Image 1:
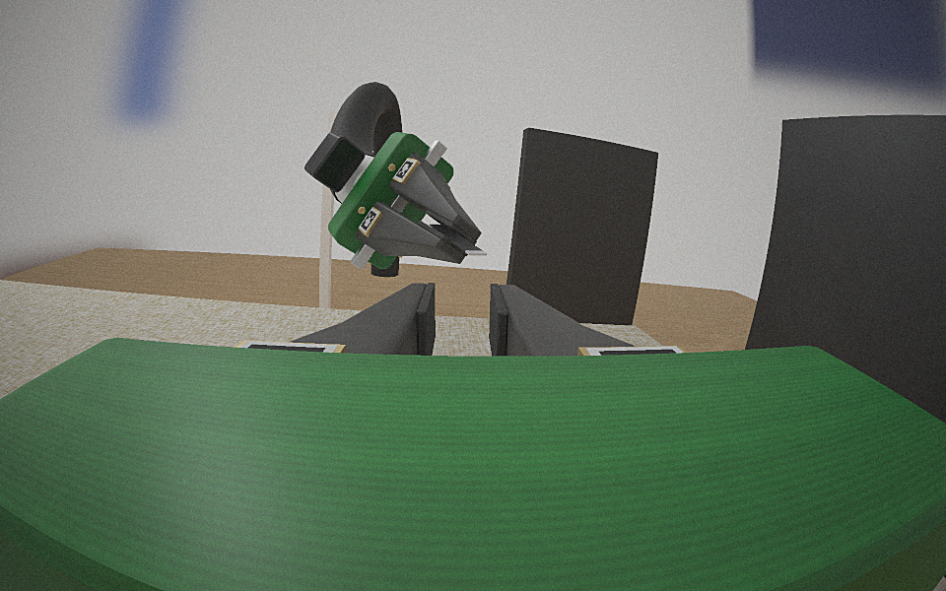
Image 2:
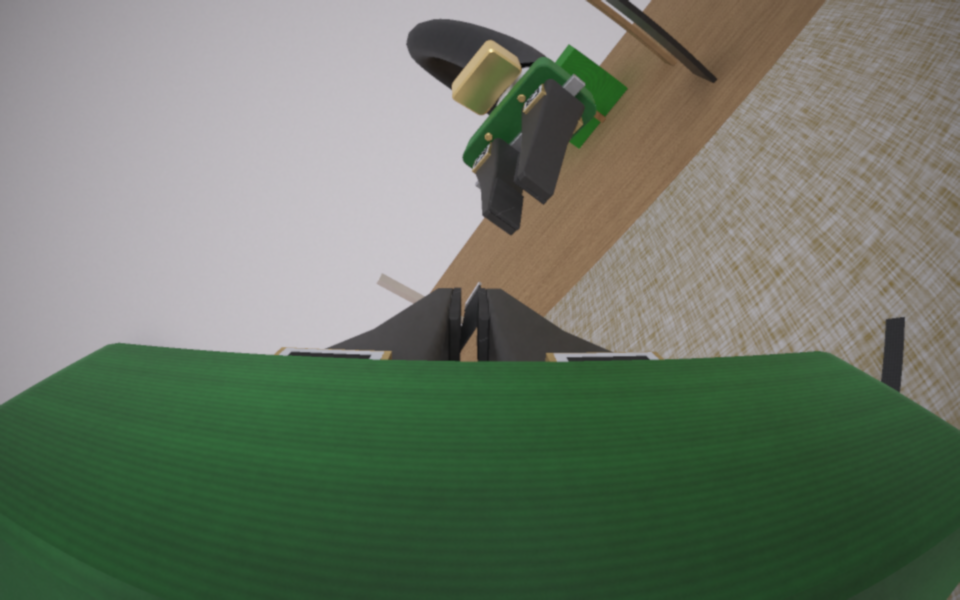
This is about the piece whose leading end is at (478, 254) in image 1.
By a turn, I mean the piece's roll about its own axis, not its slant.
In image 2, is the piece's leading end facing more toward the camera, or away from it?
away

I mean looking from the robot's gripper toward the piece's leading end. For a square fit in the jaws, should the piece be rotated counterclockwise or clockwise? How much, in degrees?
counterclockwise, 30.8°

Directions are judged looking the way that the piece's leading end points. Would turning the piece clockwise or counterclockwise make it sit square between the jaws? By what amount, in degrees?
counterclockwise, 30.8°
